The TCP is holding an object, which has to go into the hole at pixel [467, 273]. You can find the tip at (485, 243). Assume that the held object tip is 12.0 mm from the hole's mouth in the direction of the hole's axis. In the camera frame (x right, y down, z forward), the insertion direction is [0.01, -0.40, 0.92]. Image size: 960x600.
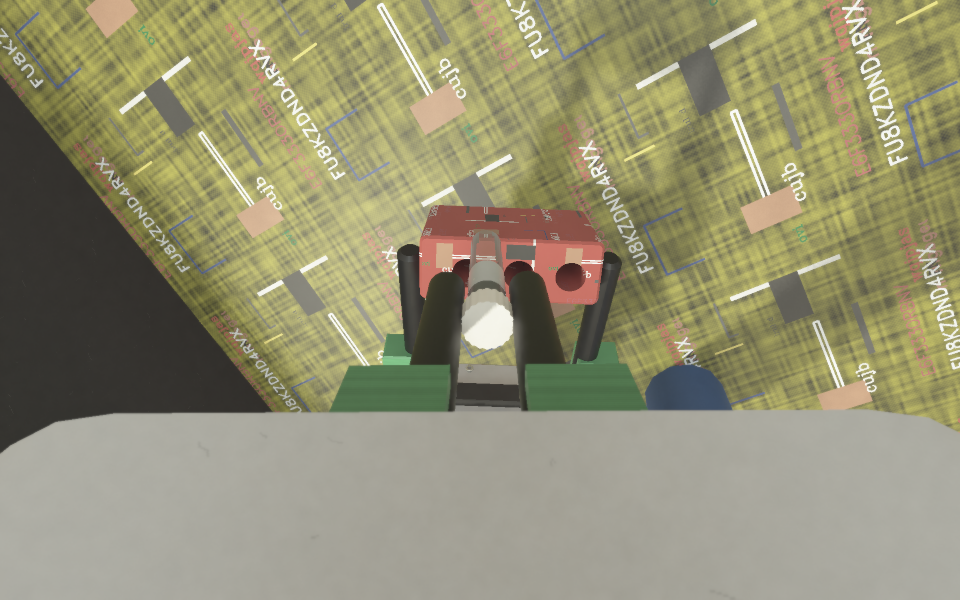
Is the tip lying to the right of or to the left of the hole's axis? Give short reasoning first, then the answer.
Tip at (485, 243), hole at (467, 273)
Gap along the axis ≈ 12.0 mm
Pushed straight in, it lands at (485, 235)
Its miss has a component of 17.1 px to the right
Scale that way ≈ 2.32 px/mm
Offset = 17.1 / 2.32 = 7.4 mm
=> right
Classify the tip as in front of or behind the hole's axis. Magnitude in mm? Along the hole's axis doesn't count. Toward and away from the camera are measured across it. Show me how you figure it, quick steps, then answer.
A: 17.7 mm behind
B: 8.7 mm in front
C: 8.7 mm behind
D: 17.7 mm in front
Tip at (485, 243), hole at (467, 273)
Gap along the axis ≈ 12.0 mm
Pushed straight in, it lands at (485, 235)
Its miss has a component of 38.9 px toward the viewer
Scale that way ≈ 2.2 px/mm
Offset = 38.9 / 2.2 = 17.7 mm
=> D
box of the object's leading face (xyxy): [472, 230, 499, 256]
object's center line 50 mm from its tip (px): (486, 290)
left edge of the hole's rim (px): (451, 272)
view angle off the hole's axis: 21°
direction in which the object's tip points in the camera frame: [0.00, -0.40, 0.92]
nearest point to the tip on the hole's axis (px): (466, 283)
